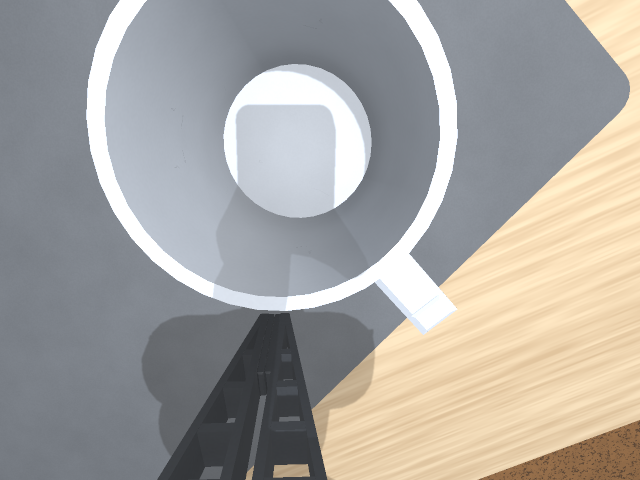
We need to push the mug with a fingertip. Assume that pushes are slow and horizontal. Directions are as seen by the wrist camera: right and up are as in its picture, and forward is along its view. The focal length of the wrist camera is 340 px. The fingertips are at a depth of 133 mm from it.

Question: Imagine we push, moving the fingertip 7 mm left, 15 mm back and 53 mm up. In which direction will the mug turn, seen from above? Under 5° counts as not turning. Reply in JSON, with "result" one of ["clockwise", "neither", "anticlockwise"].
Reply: {"result": "clockwise"}
